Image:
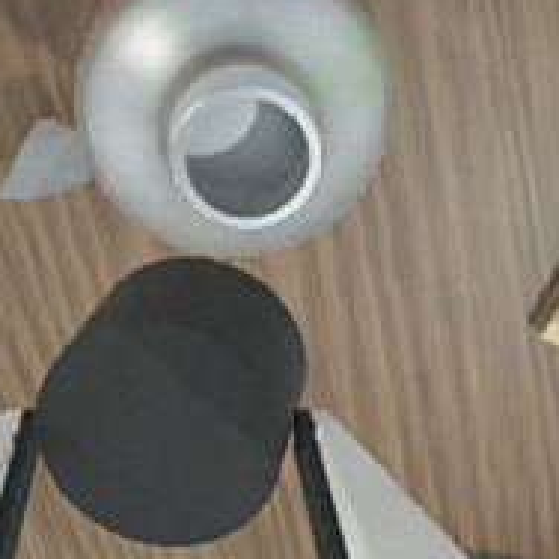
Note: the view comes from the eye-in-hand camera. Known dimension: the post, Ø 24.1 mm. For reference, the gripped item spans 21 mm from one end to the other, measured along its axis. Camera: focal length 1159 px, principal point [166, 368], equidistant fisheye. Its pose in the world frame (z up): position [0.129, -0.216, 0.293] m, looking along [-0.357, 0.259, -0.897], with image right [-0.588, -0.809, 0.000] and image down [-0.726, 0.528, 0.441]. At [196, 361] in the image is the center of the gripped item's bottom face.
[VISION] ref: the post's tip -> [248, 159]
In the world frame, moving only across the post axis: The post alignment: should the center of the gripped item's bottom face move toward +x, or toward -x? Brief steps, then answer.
Move to the right ≈ 11.0 mm, along [-0.47, -0.89, 0.00]
Move away from the viewer ≈ -13.3 mm, along [-0.89, 0.47, 0.00]
x: 11.0 × -0.47 + -13.3 × -0.89 = 6.7 mm
=> +x
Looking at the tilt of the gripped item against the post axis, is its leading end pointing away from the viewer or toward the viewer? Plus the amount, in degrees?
3 degrees away
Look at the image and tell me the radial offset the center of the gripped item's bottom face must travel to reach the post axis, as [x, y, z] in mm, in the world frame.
[6.7, -15.9, 0.0]
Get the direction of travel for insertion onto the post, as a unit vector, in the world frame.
[0.00, 0.00, -1.00]
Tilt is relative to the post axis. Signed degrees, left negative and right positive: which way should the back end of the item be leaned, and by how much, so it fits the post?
+14°
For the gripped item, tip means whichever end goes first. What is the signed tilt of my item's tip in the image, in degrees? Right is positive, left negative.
14°
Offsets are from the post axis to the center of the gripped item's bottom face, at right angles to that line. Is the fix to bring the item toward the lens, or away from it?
Toward the lens, 13.3 mm.
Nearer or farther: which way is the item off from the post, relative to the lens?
Farther
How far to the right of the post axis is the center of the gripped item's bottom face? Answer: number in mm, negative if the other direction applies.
-11.0
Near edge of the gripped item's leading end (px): [182, 255]
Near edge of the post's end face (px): [238, 88]
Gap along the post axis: 41.9 mm
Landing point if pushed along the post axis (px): [190, 247]
